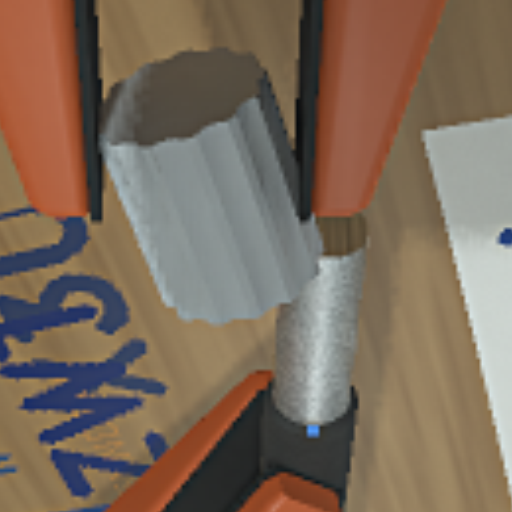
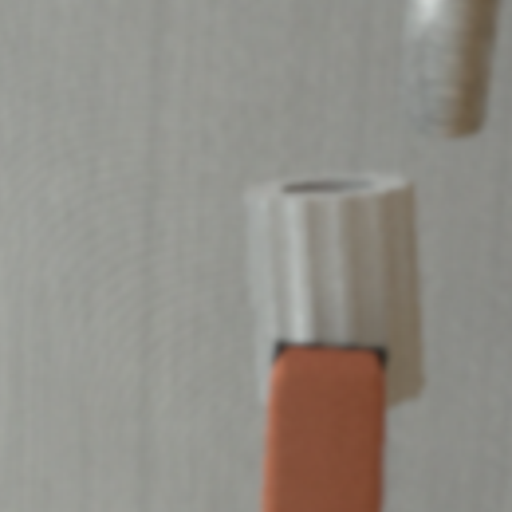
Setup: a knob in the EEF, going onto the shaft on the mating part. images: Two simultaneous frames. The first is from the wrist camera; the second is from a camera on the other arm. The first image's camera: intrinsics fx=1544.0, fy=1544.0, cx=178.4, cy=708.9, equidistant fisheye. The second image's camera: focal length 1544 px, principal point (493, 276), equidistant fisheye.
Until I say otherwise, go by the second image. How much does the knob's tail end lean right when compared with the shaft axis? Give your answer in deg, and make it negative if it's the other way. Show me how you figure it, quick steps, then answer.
Leading end at (328, 186)
10 mm back along its center line: (336, 305)
If it were straight, that would be at (318, 292)
The difference has a component of 19.5 px right
At about 11.86 px/mm, that's 19.5 / 11.86 = 1.6 mm
Its tail end leans asin(1.6 / 10) = 9° that way, so its leading end points left
Final answer: 9

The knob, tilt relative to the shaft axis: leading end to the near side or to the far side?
Far side

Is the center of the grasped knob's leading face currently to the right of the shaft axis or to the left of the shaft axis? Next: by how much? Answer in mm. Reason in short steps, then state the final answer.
Leading end at (328, 186), shaft at (440, 119)
Gap along the axis ≈ 3.7 mm
Pushed straight on, it lands at (332, 144)
Its miss has a component of 104.1 px left
Scale that way ≈ 11.99 px/mm
Offset = 104.1 / 11.99 = 8.7 mm
Final answer: 8.7 mm left

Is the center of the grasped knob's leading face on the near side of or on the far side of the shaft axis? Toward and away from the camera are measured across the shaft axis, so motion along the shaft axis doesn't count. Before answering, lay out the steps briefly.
The second image: leading end at (328, 186), shaft at (440, 119)
The first image: leading end at (242, 270), shaft at (325, 228)
Let g be the gap along the axis, d the offset away from the second image's camera, and s the offset to the right in the second image
s ≈ -8.7 mm
In the second image it looks 6.6 mm out along the axis: 0.92 g - 0.38 d - 0.01 s = 6.6
In the first image it looks -6.5 mm across the axis (right is positive): 0.99 d - 0.15 s = -6.5
Solving: g = 3.8 mm, d = -7.9 mm
Final answer: Near side
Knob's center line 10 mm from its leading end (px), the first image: (206, 173)
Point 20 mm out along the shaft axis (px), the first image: (338, 49)
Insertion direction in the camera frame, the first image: [0.01, 0.48, 0.88]
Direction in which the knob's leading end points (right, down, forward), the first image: [0.30, 0.58, 0.75]
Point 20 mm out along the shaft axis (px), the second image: (414, 320)
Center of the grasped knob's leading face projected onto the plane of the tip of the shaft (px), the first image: (241, 301)
